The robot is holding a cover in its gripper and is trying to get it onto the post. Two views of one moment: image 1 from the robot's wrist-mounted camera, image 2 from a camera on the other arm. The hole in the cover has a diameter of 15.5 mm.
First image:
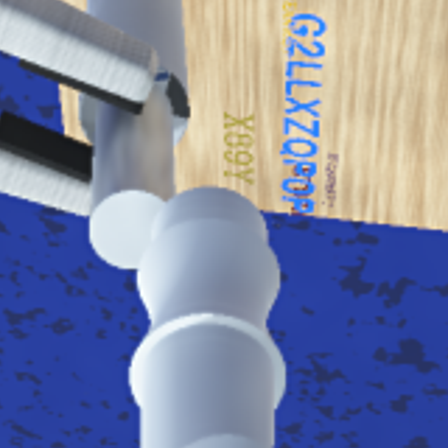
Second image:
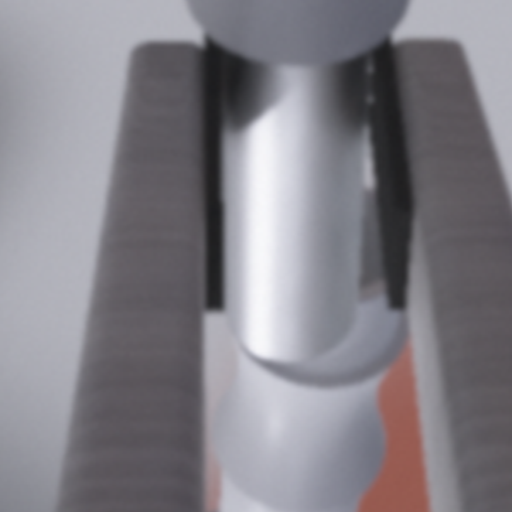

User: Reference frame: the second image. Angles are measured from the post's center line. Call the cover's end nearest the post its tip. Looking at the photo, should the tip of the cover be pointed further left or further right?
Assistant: It should be pointed further left.
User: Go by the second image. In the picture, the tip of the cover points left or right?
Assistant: right
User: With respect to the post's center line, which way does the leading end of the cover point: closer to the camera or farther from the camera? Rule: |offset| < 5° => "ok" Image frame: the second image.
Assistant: ok
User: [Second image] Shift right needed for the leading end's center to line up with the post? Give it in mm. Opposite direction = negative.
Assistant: -4.1
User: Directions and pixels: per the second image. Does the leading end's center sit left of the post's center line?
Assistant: no
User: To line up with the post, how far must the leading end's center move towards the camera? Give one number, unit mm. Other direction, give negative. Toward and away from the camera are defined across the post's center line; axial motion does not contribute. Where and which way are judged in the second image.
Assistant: 11.5
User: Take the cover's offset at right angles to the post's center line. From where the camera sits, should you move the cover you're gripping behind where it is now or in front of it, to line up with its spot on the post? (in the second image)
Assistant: In front
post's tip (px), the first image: x=133, y=230
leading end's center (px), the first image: x=209, y=235
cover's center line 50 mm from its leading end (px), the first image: x=207, y=432
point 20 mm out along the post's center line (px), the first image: x=133, y=292
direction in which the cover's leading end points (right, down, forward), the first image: [0.01, -0.58, 0.81]
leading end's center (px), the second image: x=330, y=237
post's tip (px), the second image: x=290, y=304
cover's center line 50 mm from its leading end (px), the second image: x=290, y=490
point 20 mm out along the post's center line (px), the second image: x=288, y=413
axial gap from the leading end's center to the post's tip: 2.8 mm
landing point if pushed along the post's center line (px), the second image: x=330, y=221
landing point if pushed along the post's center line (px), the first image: x=208, y=227
